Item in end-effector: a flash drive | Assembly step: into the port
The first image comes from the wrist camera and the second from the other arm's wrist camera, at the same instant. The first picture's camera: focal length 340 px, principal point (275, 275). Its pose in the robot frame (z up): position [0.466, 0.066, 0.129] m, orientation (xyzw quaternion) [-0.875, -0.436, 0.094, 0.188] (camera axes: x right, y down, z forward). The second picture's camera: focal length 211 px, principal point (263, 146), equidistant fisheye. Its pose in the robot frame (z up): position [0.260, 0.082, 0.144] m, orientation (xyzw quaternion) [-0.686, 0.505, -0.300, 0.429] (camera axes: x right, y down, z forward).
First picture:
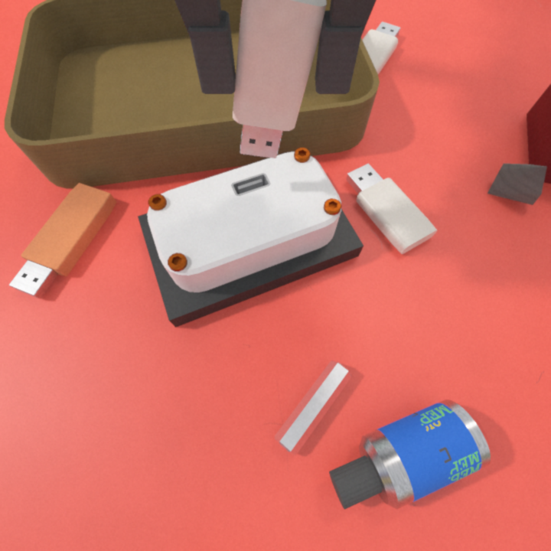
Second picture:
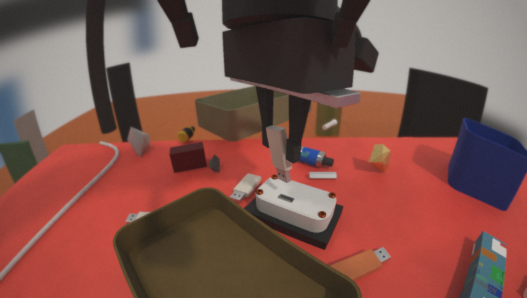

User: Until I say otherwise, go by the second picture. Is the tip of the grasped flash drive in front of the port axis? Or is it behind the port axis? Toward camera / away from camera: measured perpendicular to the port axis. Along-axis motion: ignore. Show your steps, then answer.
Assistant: The second picture: tip at (284, 179), port at (286, 198)
The first picture: tip at (258, 151), port at (250, 184)
Let g be the gap along the axis, d the offset away from the second picture's camera, and s the offset to the right in the second picture
s ≈ -2.0 mm
In the second picture it looks 14.8 mm out along the axis: 0.76 g + 0.65 d = 14.8
In the first picture it looks 10.1 mm out along the axis: 0.64 g - 0.57 d - 0.52 s = 10.1
Solving: g = 16.9 mm, d = 3.0 mm
Answer: behind
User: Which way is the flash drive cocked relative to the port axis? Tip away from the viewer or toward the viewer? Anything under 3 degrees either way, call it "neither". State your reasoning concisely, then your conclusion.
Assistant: If it were straight, the flash drive would be seen about 54° from end-on
It's seen about 60° from end-on
Its tail end leans 60 - 54 = 6° away from the viewer, so its tip points toward the viewer
Answer: toward
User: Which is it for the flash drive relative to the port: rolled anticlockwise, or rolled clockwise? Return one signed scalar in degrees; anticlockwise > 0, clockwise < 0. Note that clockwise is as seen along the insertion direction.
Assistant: -23
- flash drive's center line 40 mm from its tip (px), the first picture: (282, 14)
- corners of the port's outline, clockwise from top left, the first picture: (232, 184), (263, 174), (269, 184), (237, 194)
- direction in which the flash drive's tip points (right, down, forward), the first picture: [-0.18, 0.47, 0.86]
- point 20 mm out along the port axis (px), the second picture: (286, 179)
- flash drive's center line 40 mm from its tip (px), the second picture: (276, 133)
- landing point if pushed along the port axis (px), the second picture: (283, 195)
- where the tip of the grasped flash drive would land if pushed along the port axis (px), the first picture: (260, 185)
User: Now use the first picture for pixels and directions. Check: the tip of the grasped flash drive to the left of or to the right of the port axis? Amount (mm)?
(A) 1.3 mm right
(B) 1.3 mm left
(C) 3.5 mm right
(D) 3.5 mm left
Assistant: C
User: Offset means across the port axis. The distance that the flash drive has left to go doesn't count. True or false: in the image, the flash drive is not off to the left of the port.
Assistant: True
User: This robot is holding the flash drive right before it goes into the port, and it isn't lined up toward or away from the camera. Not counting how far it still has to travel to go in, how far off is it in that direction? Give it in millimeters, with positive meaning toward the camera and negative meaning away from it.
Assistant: +0.8 mm
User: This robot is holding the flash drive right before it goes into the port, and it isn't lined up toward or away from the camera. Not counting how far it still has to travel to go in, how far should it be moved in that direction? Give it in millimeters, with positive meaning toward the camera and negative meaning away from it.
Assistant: -0.8 mm
